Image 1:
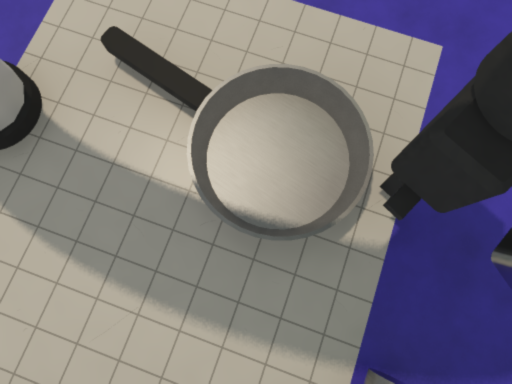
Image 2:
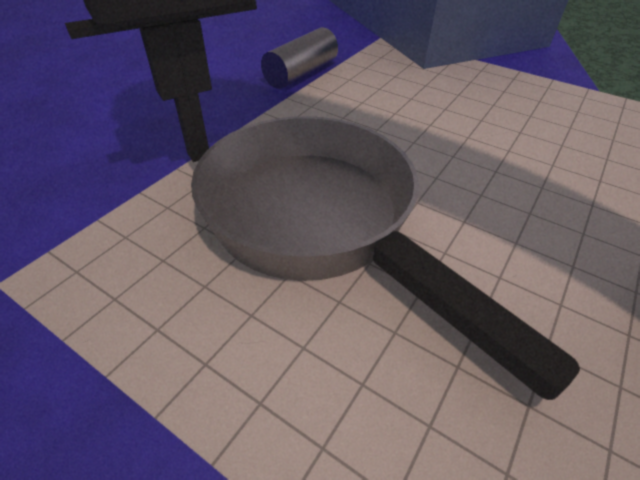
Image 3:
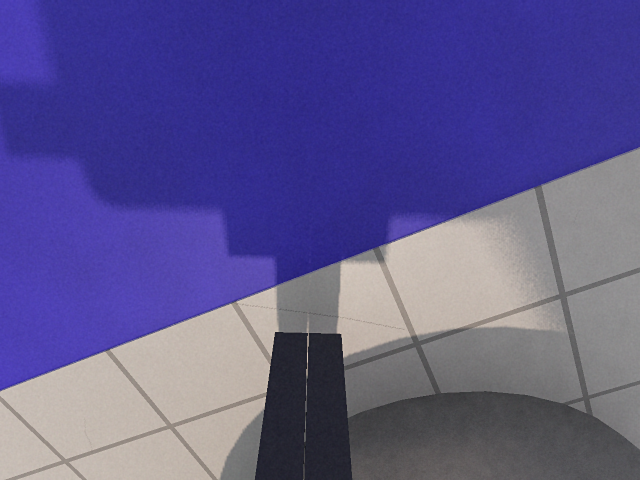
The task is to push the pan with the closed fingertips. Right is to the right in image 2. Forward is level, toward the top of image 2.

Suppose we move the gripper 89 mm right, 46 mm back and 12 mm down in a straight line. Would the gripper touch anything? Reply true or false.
true
